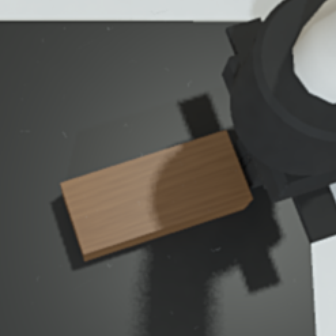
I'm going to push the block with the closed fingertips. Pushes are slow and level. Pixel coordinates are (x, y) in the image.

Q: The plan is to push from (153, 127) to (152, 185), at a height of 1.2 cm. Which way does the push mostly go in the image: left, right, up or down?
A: down

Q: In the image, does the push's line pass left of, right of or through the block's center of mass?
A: Through it

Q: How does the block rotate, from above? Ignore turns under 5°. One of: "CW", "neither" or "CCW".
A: neither
